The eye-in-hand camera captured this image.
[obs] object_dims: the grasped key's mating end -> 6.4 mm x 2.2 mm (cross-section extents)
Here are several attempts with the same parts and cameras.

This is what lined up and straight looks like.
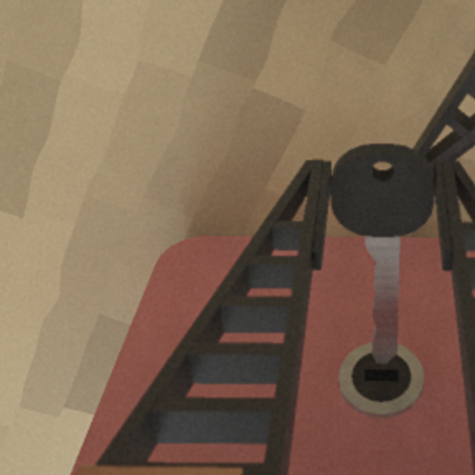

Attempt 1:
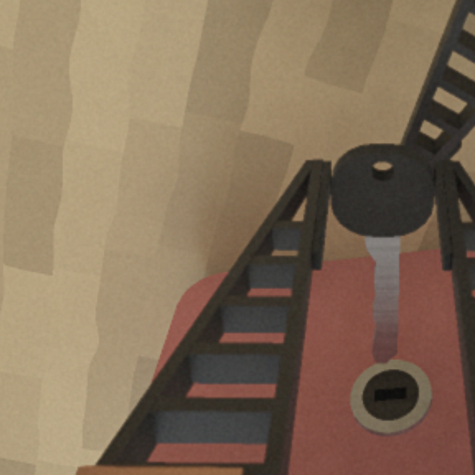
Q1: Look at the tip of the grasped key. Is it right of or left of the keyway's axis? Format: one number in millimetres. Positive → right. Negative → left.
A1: -0.3
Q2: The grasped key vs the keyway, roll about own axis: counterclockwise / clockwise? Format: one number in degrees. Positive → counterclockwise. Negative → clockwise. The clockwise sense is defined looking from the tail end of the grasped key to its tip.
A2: 0
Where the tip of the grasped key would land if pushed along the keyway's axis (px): (390, 400)

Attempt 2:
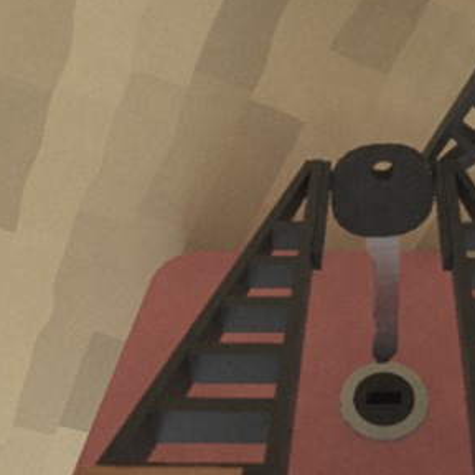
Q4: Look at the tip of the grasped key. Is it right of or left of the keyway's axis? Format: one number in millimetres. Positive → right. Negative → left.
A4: -0.6
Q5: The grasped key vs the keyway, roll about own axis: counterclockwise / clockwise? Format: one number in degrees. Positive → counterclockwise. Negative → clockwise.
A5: 6
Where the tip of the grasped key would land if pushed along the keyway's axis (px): (381, 373)

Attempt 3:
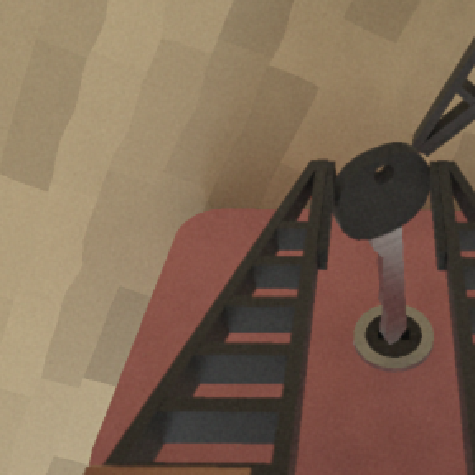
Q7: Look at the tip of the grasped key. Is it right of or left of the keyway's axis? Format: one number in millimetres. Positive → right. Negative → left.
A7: -0.5
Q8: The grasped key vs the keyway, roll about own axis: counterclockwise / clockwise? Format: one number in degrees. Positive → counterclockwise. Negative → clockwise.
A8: 28
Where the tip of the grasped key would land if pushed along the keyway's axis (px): (391, 352)

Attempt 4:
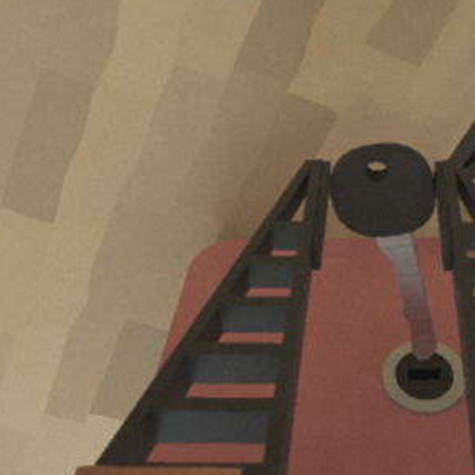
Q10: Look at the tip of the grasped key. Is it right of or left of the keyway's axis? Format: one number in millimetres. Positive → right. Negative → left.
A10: -0.3
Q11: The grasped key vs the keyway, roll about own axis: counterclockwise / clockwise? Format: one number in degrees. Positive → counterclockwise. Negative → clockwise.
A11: -3
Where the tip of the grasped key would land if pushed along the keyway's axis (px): (422, 379)

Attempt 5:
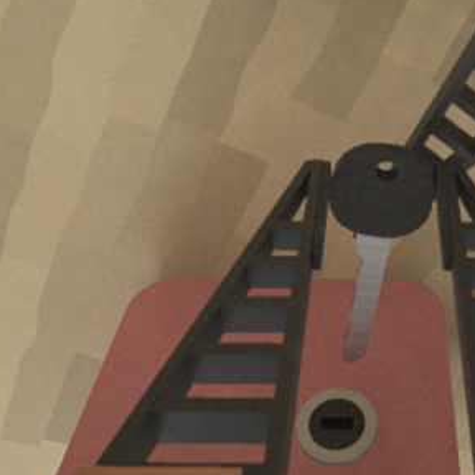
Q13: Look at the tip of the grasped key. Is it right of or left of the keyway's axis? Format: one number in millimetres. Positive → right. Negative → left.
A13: 3.0
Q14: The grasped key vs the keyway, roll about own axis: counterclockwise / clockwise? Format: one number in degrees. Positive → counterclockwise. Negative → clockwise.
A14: 0
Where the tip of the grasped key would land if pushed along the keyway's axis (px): (350, 423)
